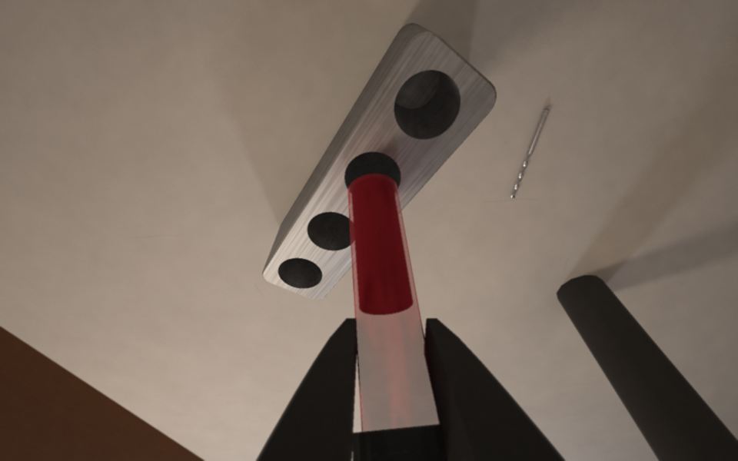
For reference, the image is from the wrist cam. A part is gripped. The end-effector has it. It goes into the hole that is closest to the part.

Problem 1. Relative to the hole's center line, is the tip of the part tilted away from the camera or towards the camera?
Towards

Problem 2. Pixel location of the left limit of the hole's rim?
[344, 179]

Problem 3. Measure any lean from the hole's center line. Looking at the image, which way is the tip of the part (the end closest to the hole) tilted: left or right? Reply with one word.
left

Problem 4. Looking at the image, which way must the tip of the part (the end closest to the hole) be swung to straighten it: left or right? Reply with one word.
right

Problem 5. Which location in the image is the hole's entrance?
[372, 178]

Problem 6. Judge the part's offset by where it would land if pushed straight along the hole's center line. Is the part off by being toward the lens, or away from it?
Away from the lens, 4.4 mm.

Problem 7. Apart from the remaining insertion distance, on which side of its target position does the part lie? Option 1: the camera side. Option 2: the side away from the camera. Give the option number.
2

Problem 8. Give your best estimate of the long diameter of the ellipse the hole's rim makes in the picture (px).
56

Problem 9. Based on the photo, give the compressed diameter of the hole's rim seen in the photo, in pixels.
51

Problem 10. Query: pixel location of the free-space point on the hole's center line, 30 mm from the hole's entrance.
[373, 211]

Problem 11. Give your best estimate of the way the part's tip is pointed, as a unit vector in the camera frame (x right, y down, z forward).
[-0.08, -0.83, 0.55]

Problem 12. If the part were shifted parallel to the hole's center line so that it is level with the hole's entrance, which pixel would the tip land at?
[372, 186]

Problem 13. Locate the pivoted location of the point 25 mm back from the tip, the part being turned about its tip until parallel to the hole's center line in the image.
[372, 218]

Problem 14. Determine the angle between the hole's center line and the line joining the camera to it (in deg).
28

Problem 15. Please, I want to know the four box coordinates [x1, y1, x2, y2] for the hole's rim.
[344, 151, 401, 202]

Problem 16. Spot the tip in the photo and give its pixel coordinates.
[372, 189]

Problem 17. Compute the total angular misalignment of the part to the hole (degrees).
19
